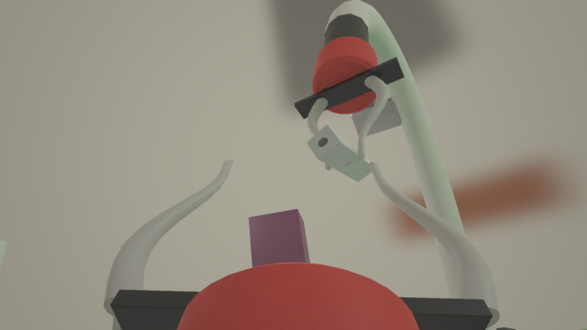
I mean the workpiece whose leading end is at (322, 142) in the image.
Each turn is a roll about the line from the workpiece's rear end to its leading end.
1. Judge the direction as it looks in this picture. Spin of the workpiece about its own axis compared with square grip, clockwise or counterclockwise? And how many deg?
24° counterclockwise

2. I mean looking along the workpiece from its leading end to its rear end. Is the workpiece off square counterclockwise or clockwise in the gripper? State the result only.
Counterclockwise

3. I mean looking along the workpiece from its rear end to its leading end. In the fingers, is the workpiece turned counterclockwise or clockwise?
Clockwise

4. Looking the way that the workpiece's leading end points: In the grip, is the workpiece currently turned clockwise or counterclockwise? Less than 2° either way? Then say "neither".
Clockwise
